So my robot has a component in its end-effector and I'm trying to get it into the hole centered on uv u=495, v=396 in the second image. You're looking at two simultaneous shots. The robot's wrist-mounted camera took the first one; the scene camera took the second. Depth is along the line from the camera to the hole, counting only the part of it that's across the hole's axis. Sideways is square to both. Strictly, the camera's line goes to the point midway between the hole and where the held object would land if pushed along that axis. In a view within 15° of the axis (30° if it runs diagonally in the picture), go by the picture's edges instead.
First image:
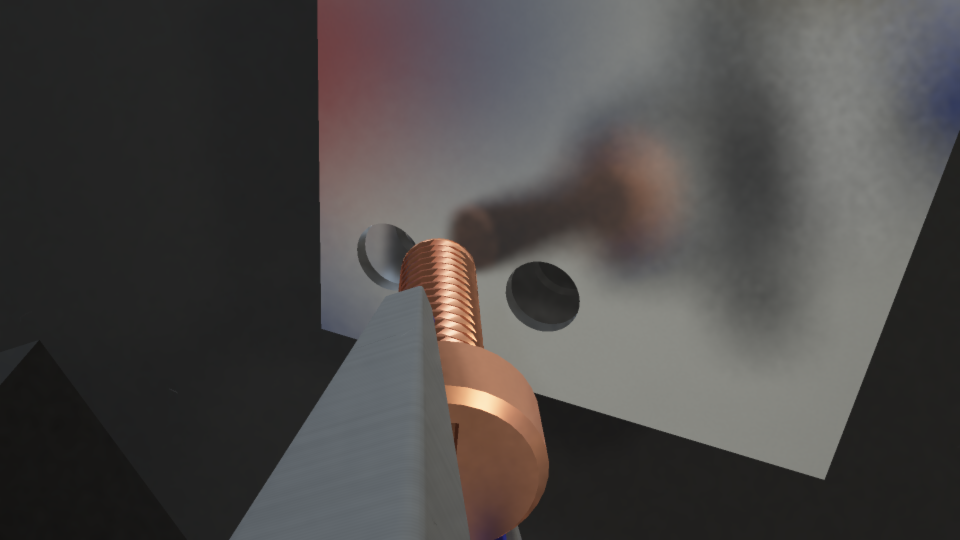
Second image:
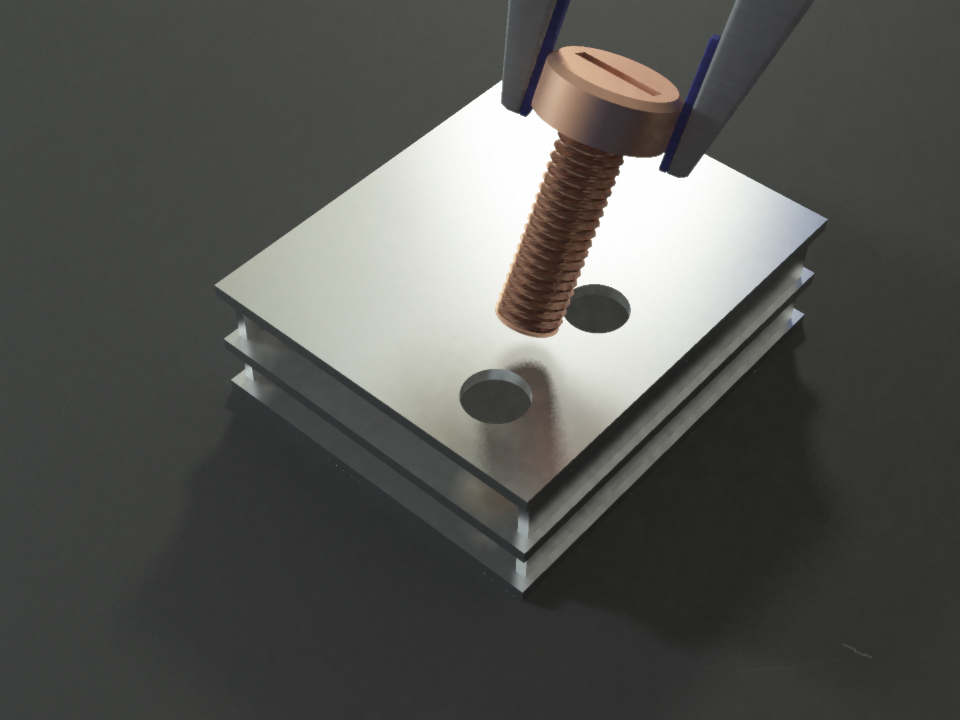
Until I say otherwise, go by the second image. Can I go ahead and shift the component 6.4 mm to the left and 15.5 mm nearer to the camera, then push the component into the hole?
Not yet. Tilt the component's tail end 16 degrees to the left and 19 degrees nearer to the camera, pivoting on its tip. Then make that move, and slide it straight in.
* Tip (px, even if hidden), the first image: [438, 270]
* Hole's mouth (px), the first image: [388, 257]
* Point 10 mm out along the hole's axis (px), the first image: [367, 274]
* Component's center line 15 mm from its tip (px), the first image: [438, 307]
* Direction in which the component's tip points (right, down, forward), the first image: [-0.05, -0.47, 0.88]
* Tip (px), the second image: [526, 320]
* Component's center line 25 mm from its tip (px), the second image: [561, 225]
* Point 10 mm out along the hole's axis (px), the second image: [496, 366]
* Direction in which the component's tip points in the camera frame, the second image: [-0.30, 0.83, 0.48]
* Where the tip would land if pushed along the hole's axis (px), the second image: [525, 346]
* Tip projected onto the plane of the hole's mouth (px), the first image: [454, 254]

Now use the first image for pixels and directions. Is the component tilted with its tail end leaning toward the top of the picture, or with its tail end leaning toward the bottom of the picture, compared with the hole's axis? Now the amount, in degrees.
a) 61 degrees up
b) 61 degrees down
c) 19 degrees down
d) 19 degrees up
c

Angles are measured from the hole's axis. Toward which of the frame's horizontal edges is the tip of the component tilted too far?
Toward the top edge
